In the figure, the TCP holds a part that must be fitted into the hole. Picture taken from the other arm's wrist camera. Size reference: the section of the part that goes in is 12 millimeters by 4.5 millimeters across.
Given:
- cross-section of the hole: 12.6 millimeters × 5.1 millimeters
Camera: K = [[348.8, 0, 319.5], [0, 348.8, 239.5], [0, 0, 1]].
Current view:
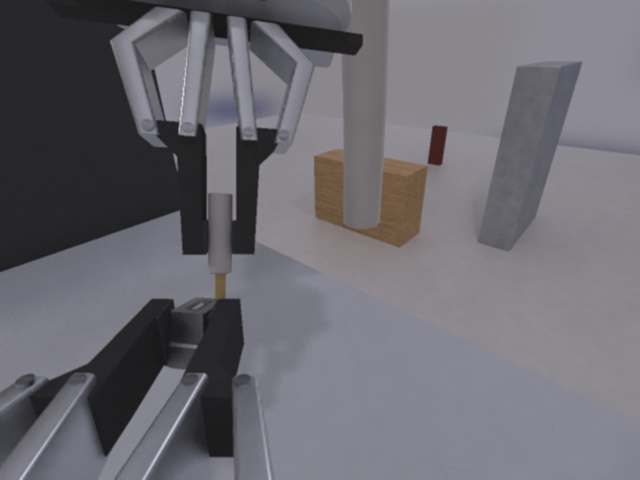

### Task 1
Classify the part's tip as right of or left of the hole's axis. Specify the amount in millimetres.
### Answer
Right, 9.0 mm

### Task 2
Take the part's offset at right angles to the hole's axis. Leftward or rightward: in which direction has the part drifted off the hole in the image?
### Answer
Rightward

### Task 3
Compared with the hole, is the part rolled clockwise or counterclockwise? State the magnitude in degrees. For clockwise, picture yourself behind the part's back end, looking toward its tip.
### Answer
Counterclockwise, 20.8°

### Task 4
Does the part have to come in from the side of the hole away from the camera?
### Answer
Yes

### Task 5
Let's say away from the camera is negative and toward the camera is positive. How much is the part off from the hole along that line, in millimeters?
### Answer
-9.0 mm
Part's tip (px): [220, 297]
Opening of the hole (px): [199, 304]
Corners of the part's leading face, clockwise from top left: [216, 294], [226, 294], [225, 299], [214, 300]
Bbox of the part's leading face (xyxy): [214, 294, 226, 300]
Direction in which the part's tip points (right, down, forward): [-0.02, 1.00, 0.06]
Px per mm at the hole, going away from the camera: 0.7

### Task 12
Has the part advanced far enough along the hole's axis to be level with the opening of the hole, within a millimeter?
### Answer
Yes
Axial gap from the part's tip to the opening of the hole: 0.6 mm
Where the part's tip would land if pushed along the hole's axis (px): [220, 298]
